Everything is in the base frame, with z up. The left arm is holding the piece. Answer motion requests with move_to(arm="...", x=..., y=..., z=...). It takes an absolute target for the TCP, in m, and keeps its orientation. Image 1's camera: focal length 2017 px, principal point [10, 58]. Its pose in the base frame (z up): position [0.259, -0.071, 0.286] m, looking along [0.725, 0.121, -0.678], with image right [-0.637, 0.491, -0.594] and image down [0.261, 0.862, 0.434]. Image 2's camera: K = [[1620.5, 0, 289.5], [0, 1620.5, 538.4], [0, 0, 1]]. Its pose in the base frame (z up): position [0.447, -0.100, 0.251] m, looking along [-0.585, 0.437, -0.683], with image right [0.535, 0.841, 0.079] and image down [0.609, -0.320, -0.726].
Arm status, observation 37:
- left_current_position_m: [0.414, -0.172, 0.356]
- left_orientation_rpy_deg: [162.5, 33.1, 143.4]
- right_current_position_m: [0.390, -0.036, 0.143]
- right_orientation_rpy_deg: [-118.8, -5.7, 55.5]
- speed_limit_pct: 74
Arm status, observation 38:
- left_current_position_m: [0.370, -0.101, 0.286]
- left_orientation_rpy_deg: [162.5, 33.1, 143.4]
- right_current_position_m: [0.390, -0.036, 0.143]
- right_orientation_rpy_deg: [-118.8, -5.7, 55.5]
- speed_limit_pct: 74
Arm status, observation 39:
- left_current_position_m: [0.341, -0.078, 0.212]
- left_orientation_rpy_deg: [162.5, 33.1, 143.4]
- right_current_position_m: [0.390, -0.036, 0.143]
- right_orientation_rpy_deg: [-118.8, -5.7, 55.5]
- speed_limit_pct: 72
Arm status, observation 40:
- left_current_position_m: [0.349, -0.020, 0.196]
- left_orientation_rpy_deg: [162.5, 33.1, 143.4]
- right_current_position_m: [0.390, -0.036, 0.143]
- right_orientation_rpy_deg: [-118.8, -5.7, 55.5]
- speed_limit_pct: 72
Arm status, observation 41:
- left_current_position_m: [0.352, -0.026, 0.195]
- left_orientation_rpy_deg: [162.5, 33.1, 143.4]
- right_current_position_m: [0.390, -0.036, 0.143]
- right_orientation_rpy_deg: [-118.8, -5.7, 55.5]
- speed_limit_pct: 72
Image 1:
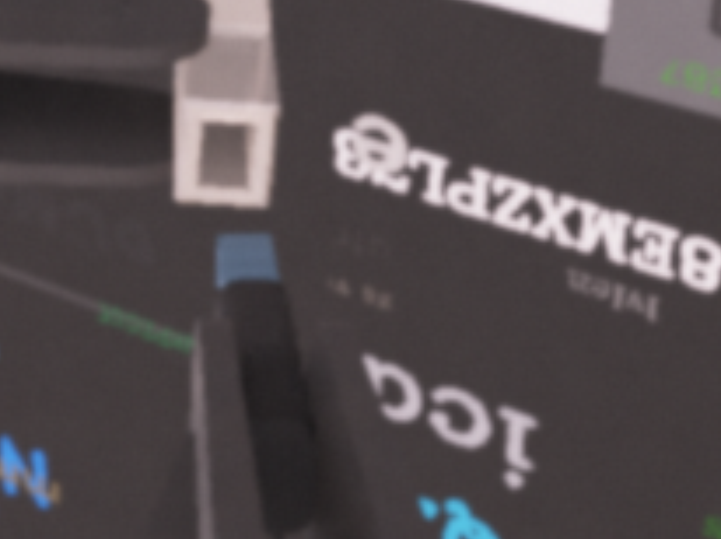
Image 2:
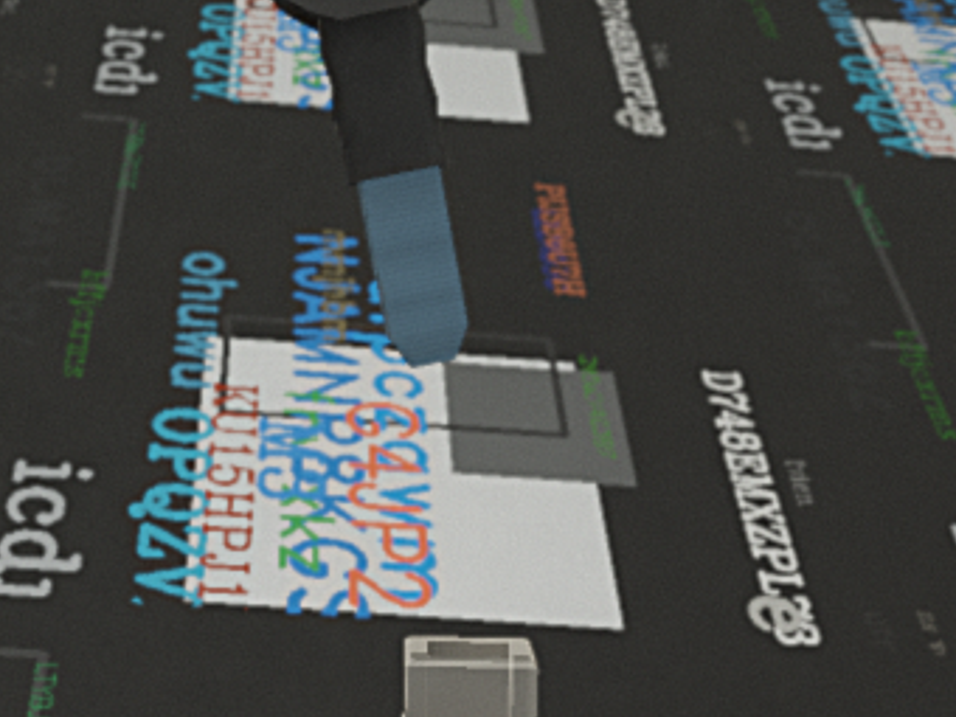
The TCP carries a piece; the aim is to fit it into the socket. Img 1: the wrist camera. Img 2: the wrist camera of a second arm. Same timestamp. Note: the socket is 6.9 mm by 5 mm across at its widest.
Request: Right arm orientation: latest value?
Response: [-118.8, -5.7, 55.5]
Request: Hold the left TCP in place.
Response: move_to(arm="left", x=0.352, y=-0.026, z=0.195)
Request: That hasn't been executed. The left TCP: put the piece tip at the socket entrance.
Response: move_to(arm="left", x=0.366, y=-0.029, z=0.176)
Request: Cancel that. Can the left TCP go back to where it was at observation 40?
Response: move_to(arm="left", x=0.349, y=-0.020, z=0.196)
